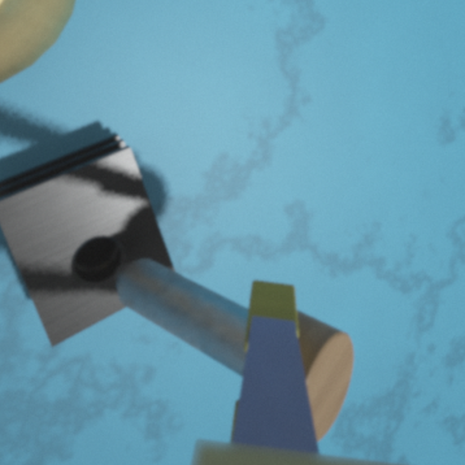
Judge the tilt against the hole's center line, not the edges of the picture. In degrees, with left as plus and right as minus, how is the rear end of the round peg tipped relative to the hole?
-25°
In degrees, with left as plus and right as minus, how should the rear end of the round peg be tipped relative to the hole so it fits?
+25°
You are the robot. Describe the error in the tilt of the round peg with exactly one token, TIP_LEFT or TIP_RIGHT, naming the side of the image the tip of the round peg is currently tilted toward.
TIP_LEFT
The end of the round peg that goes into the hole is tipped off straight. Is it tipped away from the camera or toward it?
toward
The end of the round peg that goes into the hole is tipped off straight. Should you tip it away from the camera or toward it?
away
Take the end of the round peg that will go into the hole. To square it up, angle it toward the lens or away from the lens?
Away from the lens
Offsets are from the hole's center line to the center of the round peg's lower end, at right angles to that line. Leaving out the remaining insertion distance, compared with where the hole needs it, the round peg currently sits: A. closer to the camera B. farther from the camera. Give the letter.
B
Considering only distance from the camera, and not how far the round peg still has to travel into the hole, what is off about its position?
It is too far from the camera
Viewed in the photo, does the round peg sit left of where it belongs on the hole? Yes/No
No
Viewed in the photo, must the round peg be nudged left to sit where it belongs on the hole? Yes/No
Yes
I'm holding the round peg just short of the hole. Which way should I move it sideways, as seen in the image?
Left.
